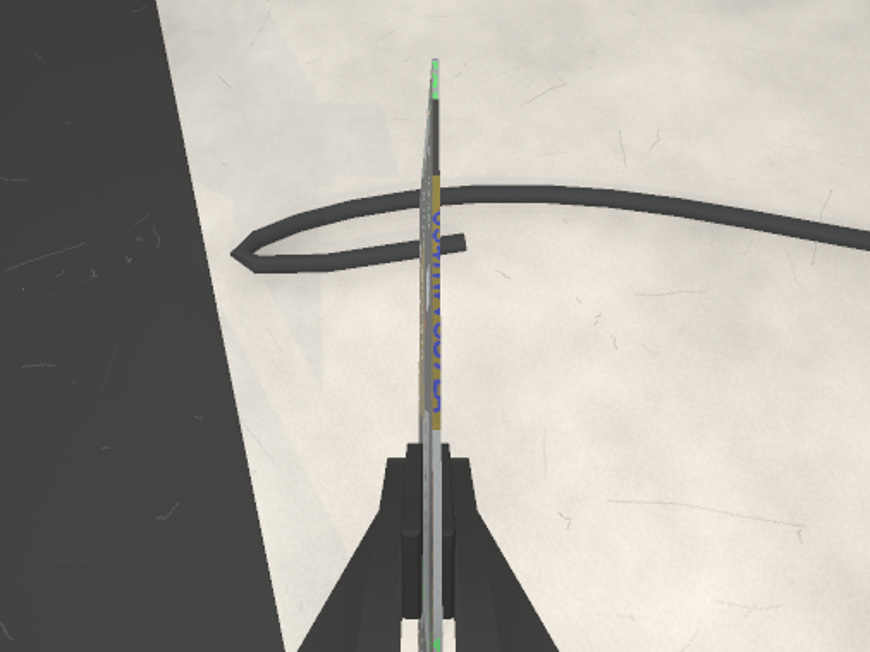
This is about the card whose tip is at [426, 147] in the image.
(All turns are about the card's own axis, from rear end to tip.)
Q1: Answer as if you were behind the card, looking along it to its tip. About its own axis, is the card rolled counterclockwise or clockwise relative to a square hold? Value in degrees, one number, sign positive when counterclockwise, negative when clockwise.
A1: -2
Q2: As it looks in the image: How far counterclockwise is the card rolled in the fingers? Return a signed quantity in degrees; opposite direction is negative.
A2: -2
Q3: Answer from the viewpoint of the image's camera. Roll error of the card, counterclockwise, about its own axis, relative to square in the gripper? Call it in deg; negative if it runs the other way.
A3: -2
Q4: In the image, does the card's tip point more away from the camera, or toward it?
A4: Away
